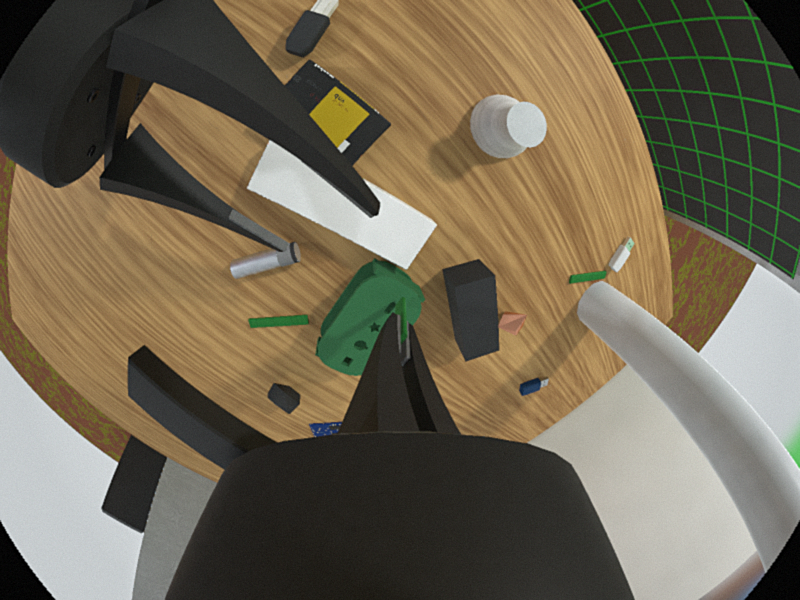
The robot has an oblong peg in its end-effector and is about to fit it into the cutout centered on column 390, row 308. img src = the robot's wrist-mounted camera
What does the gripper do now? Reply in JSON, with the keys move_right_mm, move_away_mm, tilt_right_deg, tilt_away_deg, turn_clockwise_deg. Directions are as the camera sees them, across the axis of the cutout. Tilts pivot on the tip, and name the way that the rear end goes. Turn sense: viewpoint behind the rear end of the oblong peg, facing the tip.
{"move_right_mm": -7.3, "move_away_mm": 5.0, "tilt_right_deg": 6, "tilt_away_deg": 11, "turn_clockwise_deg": 0}
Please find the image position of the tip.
(400,302)
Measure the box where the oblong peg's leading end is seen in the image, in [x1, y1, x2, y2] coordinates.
[395, 297, 405, 308]
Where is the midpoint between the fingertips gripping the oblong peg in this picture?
(399,321)
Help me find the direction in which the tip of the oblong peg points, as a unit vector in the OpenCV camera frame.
[0.00, -0.35, 0.94]
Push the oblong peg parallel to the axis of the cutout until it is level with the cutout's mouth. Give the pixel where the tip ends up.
(399,299)
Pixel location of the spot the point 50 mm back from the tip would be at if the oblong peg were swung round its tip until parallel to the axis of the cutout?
(414,353)
